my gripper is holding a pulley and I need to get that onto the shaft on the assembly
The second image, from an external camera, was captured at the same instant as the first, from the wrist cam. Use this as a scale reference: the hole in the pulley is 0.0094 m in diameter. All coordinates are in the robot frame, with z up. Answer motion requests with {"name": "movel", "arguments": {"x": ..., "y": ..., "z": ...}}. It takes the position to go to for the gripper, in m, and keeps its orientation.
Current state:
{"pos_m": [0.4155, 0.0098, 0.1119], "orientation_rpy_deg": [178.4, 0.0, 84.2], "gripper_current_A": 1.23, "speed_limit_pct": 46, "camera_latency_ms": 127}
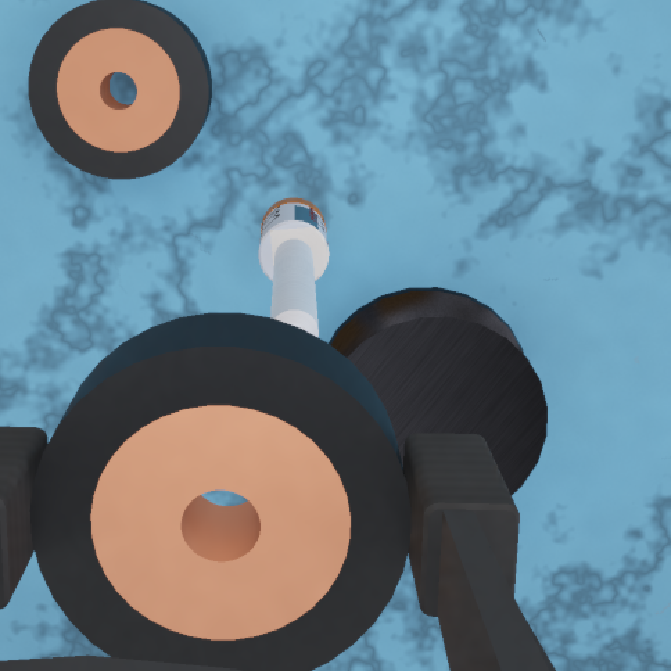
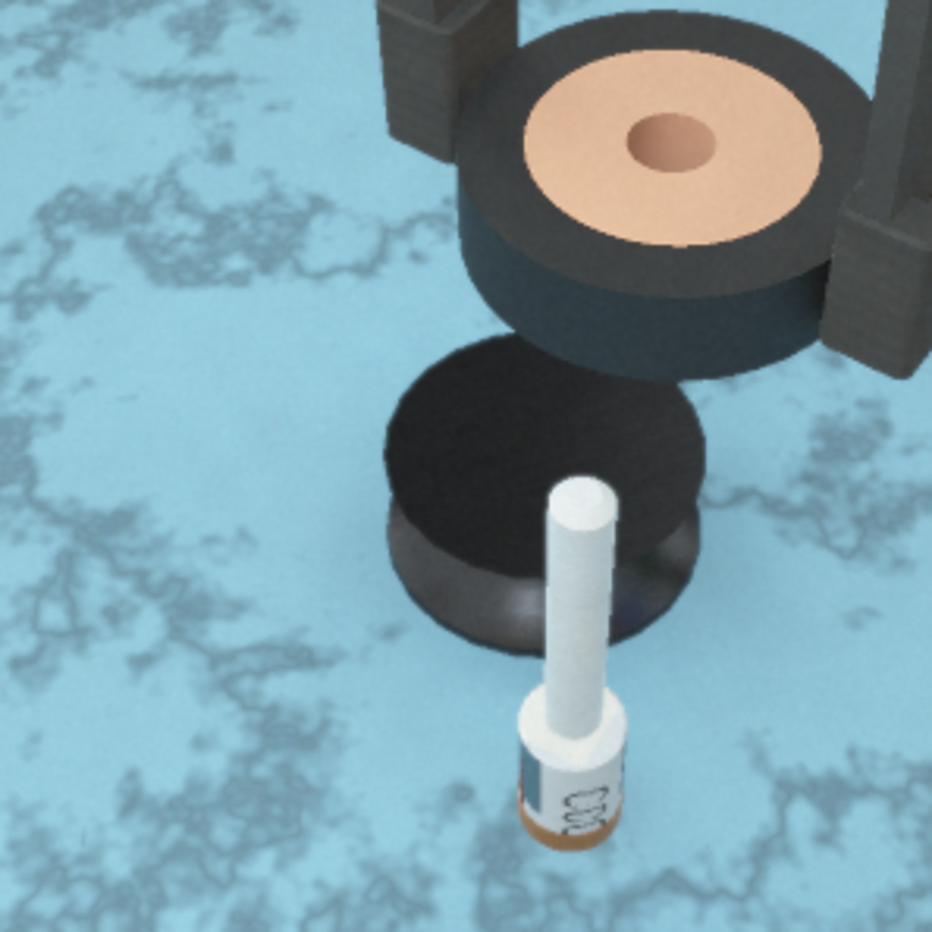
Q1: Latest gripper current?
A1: 1.23 A

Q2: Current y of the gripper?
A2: 0.0098

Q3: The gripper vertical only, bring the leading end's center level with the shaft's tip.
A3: {"name": "movel", "arguments": {"x": 0.4155, "y": 0.0098, "z": 0.0591}}

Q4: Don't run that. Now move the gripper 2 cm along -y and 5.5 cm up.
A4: {"name": "movel", "arguments": {"x": 0.4155, "y": -0.0102, "z": 0.1669}}
